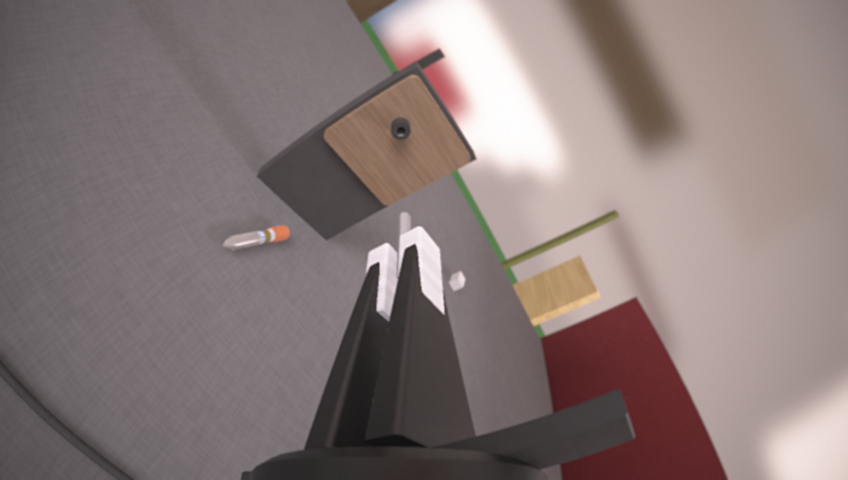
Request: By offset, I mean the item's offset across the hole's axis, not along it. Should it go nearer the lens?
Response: No
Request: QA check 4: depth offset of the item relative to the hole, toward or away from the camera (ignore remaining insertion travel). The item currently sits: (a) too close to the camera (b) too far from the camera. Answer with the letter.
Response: a
